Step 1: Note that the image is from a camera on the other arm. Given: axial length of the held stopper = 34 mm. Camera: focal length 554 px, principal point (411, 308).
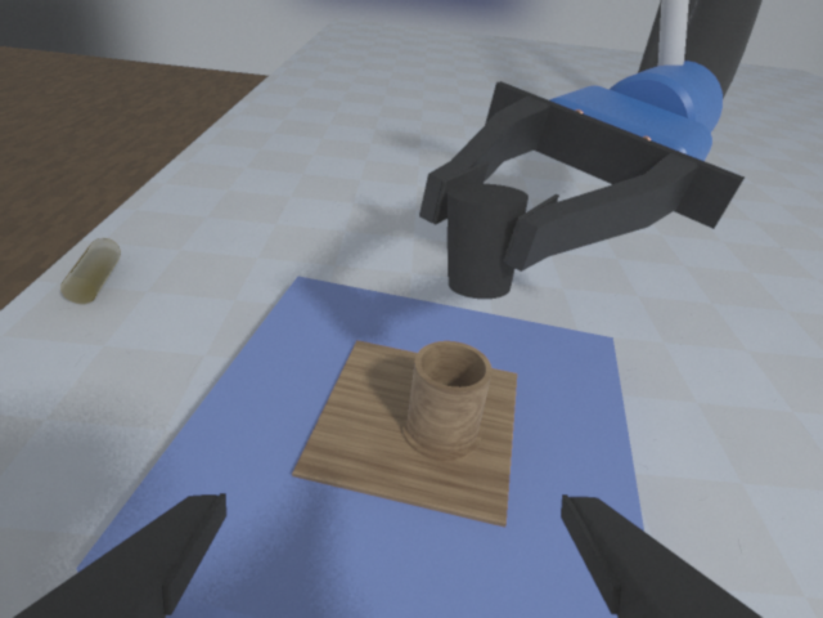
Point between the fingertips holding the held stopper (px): (474, 221)
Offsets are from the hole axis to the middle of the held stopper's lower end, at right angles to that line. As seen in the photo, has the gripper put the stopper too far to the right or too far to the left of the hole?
It has put it too far to the right.
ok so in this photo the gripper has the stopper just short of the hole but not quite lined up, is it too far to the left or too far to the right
too far to the right
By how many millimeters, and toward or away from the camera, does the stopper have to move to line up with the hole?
2 mm toward the camera.
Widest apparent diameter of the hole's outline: 66 px
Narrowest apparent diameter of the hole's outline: 42 px
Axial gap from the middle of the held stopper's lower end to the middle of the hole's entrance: 37 mm
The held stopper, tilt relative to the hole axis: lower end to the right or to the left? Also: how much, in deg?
5.0° right
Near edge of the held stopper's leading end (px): (476, 298)
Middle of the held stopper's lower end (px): (479, 285)
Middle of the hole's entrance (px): (453, 364)
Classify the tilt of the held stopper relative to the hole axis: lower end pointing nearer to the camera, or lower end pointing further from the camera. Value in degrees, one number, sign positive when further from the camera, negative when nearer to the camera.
-6.6
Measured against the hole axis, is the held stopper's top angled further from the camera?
Yes
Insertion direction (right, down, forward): [-0.10, 0.82, 0.56]
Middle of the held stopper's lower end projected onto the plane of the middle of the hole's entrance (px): (464, 363)
